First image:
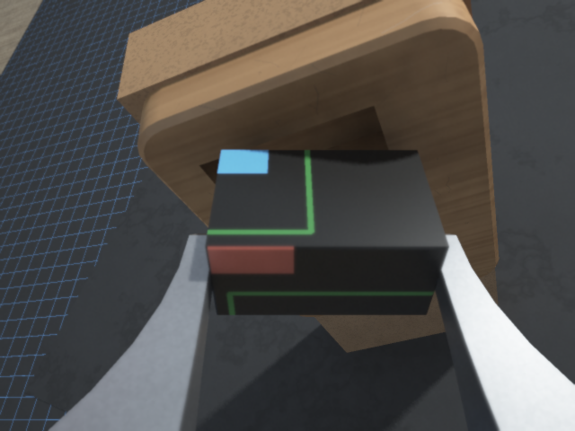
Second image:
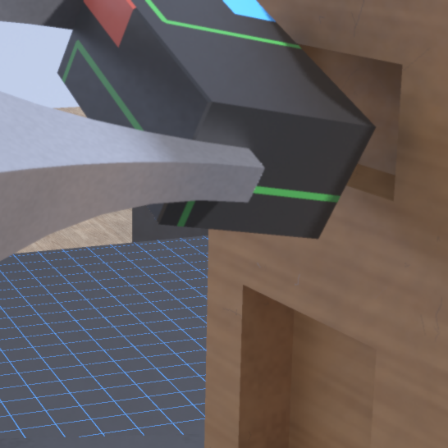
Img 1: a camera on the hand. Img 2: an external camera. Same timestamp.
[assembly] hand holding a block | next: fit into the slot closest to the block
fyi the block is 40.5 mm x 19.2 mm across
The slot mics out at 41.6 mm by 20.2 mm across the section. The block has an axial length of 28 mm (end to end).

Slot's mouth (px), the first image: (298, 164)
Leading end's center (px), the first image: (317, 184)
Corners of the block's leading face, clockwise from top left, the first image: (221, 148), (417, 148), (402, 216), (229, 216)
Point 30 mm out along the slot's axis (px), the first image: (311, 276)
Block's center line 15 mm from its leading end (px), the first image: (320, 232)
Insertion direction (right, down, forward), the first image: [-0.08, -0.81, 0.58]
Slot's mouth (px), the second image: (313, 111)
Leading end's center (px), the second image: (283, 110)
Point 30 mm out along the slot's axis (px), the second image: (149, 127)
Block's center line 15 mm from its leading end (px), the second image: (202, 98)
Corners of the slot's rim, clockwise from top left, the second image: (244, 32), (402, 64), (393, 201), (240, 150)
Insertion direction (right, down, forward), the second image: [0.86, -0.15, 0.49]
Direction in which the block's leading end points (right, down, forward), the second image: [0.84, 0.05, 0.54]
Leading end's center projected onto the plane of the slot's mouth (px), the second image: (330, 106)
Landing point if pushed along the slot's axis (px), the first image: (313, 155)
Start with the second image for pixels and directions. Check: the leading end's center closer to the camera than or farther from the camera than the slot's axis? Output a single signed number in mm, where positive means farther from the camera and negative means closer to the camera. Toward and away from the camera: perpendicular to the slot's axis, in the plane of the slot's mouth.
-4.4
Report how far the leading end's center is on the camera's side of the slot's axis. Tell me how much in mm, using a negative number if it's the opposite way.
4.4
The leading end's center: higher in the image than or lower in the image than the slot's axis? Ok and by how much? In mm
0.6 mm higher
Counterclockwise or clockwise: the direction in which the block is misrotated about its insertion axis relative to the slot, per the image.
clockwise
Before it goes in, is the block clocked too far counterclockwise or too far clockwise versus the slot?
clockwise
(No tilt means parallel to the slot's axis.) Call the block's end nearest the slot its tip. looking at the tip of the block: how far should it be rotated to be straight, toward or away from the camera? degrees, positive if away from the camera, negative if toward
-2°
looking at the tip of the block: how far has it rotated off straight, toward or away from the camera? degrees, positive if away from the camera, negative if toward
+2°
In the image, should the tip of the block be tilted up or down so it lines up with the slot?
up
